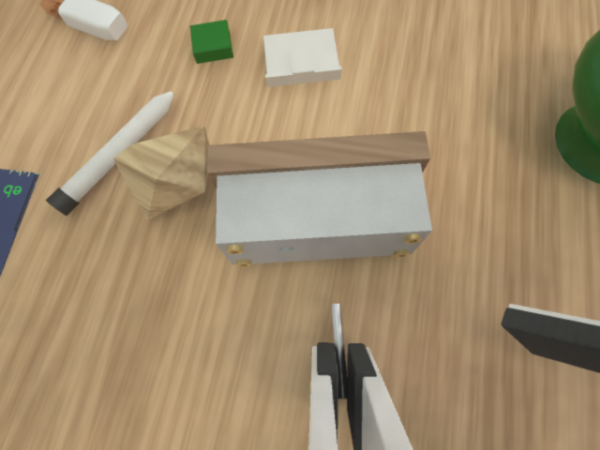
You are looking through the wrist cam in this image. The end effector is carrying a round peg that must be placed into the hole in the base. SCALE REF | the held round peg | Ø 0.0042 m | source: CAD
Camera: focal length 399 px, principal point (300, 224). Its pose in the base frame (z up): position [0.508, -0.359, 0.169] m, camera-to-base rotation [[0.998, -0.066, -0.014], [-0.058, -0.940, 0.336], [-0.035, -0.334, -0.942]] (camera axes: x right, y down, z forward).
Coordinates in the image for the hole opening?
(286, 248)

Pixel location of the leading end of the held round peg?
(335, 304)

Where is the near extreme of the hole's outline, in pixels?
(286, 246)

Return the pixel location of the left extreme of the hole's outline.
(279, 249)

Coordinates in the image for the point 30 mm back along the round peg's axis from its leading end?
(342, 387)

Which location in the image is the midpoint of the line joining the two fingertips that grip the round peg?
(340, 376)

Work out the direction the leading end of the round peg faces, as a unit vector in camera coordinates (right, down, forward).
[-0.05, -0.94, 0.34]

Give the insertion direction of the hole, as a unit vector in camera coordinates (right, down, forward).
[-0.05, -0.94, 0.34]

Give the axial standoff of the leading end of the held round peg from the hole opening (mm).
19.0 mm

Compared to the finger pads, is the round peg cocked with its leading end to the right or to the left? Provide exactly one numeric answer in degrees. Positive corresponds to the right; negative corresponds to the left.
-5

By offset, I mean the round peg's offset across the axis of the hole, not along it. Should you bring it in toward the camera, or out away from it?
In toward the camera

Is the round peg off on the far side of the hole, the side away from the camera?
Yes

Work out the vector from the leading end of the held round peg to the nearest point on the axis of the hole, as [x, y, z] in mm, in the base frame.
[-17.3, 0.1, 16.4]

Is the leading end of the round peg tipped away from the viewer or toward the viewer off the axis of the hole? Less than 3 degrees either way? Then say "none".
none

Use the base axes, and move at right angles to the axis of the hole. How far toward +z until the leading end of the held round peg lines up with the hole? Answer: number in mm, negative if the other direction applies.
16.4

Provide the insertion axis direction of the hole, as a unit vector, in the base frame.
[0.01, 1.00, 0.00]
